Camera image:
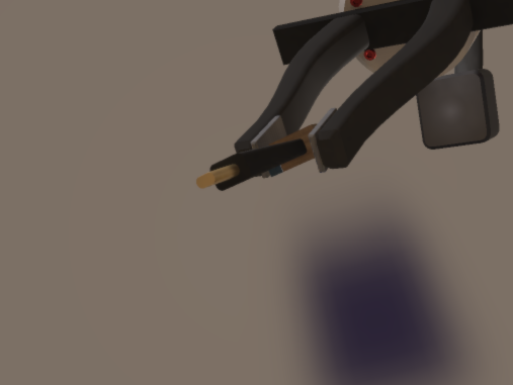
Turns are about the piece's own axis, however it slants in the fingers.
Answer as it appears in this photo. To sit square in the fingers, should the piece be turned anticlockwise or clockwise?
clockwise
